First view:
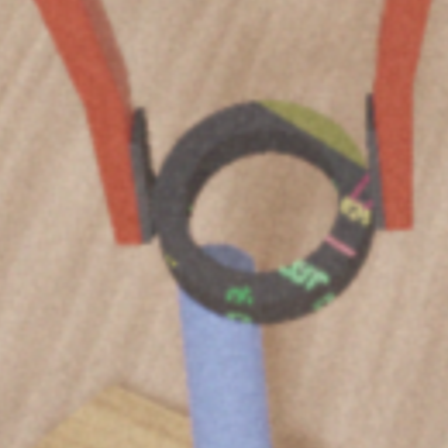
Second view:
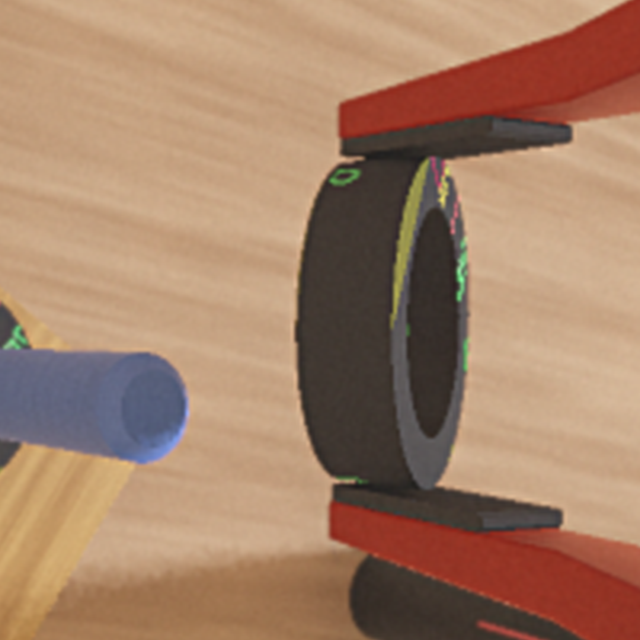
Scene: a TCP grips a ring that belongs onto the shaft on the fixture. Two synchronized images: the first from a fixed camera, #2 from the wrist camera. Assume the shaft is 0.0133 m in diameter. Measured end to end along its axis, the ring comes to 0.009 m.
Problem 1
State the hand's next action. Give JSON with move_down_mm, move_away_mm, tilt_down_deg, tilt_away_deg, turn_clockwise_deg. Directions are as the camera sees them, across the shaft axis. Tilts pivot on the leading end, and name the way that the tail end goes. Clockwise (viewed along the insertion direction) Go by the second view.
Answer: {"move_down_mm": 10.8, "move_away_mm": -12.8, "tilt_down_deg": 0, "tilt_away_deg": -29, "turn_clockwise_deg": 0}
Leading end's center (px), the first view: (267, 223)
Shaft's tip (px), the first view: (214, 259)
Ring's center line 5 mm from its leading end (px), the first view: (263, 210)
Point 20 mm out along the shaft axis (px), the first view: (204, 158)
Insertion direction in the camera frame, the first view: [0.06, 0.88, 0.47]
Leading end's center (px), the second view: (345, 320)
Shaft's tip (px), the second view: (153, 408)
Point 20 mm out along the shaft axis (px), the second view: (274, 421)
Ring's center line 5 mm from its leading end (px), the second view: (394, 321)
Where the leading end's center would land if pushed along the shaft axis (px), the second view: (243, 321)
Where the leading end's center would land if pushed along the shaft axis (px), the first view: (274, 306)
